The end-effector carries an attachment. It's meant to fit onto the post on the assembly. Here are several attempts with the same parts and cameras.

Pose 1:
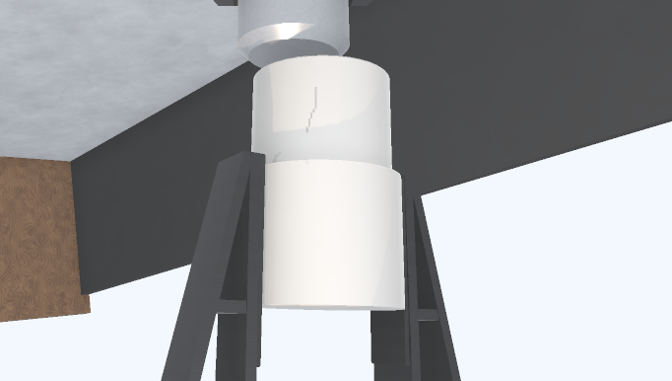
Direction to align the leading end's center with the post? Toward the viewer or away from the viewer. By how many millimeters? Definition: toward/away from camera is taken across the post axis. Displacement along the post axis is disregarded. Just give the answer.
toward, 1.2 mm

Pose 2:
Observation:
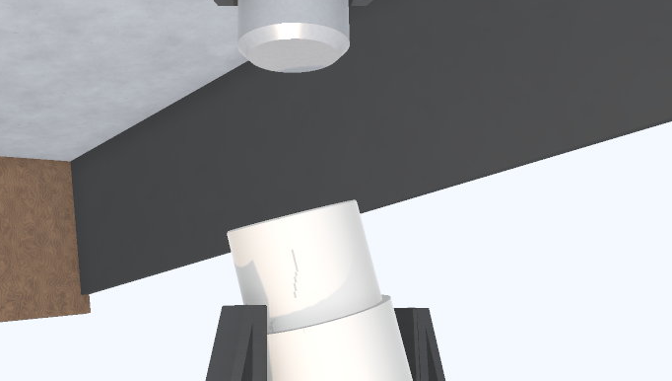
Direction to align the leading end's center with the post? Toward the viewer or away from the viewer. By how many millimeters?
toward, 8.7 mm

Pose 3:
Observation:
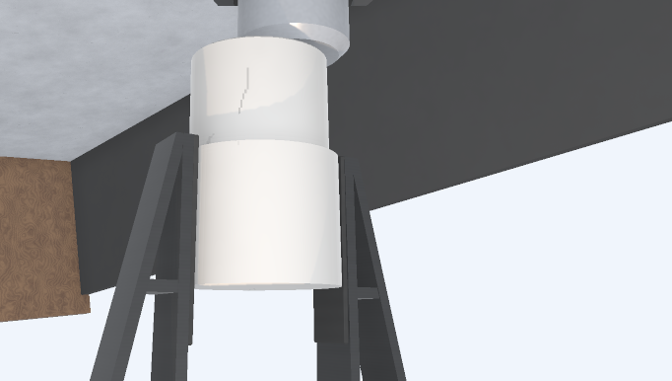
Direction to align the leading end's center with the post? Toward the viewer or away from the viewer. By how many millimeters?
toward, 0.2 mm

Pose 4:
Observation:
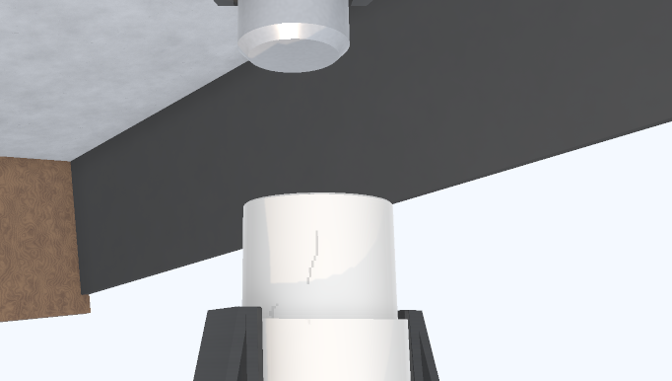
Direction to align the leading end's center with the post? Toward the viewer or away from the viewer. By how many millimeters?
away, 4.1 mm

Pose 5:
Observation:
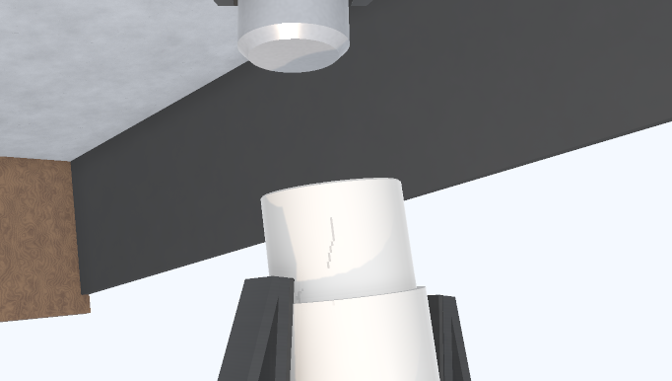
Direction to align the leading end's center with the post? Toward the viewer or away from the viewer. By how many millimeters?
toward, 2.1 mm

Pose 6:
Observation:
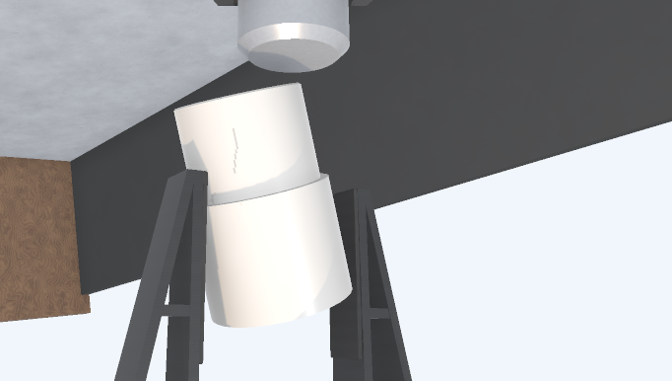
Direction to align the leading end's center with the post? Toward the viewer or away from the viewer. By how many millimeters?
toward, 6.9 mm
